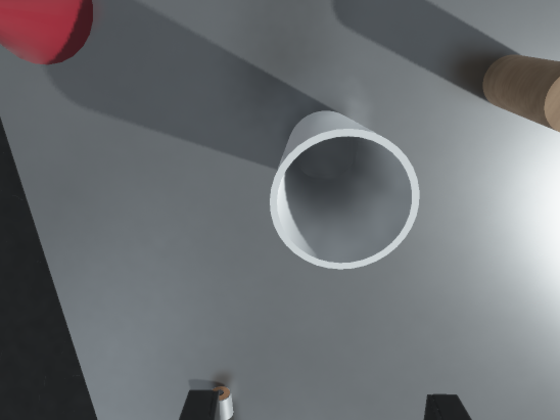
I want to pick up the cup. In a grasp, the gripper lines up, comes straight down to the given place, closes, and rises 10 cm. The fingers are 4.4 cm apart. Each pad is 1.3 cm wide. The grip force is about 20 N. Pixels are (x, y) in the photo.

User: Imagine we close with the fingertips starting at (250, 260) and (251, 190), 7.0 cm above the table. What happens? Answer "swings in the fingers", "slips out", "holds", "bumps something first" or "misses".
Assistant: misses
